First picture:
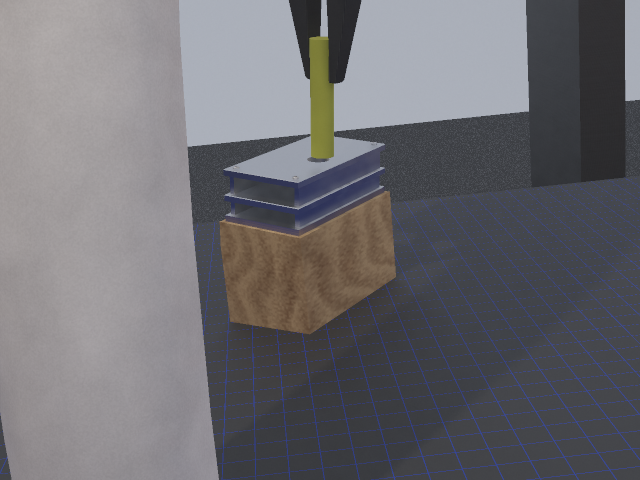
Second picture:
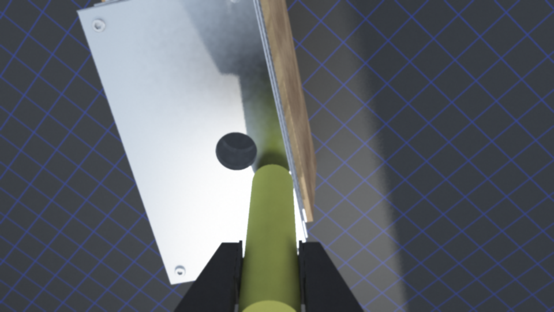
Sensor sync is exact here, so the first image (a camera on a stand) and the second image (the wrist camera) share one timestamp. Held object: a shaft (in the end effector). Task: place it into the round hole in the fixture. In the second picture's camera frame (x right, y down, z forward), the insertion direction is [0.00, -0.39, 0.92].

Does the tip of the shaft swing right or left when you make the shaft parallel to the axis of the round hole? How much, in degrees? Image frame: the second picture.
0°
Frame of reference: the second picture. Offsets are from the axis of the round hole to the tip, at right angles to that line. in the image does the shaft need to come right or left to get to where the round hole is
left
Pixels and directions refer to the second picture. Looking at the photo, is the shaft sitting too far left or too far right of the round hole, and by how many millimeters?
Too far right, 13.2 mm
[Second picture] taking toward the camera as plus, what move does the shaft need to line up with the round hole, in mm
+7.6 mm
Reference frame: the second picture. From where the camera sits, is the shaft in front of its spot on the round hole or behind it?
behind
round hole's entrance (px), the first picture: (318, 159)
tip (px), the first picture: (322, 155)
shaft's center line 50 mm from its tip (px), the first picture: (321, 73)
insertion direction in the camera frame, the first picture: [0.01, 0.94, 0.35]
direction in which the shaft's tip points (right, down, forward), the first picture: [0.01, 0.94, 0.35]
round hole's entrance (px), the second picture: (236, 151)
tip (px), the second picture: (272, 183)
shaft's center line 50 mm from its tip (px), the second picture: (270, 271)
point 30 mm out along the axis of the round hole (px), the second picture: (228, 191)
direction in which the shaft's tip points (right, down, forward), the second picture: [0.00, -0.39, 0.92]
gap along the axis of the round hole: 6.3 mm
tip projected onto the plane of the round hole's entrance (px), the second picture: (272, 175)
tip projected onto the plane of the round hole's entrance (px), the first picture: (322, 165)
